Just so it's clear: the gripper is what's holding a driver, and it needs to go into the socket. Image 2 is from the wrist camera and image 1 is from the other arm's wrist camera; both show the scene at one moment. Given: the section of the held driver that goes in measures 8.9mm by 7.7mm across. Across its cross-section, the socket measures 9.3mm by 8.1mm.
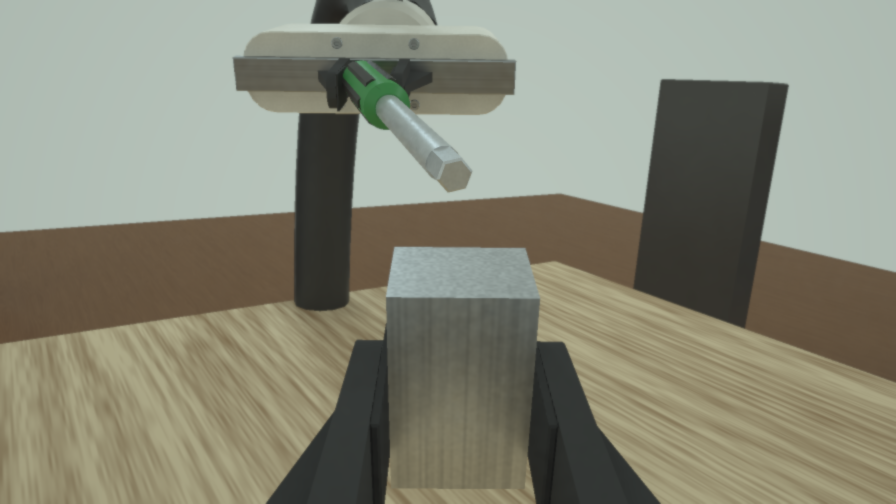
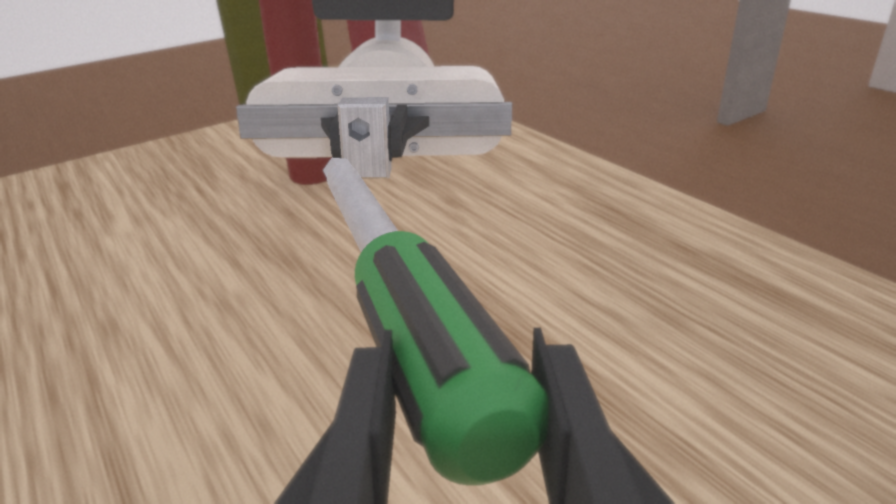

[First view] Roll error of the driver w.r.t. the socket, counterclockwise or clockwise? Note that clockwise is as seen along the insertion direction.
counterclockwise
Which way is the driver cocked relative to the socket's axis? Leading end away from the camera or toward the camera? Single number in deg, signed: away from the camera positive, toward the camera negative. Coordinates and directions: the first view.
3
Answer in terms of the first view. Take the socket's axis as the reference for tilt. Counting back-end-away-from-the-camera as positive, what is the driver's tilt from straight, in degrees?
-3 degrees
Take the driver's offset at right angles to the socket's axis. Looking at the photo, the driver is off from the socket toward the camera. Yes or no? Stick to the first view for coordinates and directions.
Yes
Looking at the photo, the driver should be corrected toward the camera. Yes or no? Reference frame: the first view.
No
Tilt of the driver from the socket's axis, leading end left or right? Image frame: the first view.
right
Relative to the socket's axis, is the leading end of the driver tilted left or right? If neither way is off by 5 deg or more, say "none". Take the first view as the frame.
right
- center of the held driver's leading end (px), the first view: [455, 175]
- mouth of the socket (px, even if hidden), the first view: [468, 303]
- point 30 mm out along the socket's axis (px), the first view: [462, 228]
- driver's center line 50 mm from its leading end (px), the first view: [405, 125]
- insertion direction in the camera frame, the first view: [0.01, 0.40, -0.92]
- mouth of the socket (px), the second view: [358, 129]
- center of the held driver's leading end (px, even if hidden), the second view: [338, 170]
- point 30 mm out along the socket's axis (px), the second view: [348, 149]
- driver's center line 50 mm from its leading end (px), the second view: [370, 225]
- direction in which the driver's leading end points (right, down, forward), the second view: [-0.29, -0.36, 0.89]
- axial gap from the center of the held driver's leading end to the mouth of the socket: 60.2 mm
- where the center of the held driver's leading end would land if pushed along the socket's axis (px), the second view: [360, 126]
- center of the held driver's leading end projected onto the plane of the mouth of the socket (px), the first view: [463, 297]
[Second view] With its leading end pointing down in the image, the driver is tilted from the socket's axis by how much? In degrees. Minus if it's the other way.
1
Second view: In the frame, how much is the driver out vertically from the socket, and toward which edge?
1.1 mm, toward the top edge
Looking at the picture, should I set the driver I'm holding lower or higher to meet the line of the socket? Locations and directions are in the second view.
lower
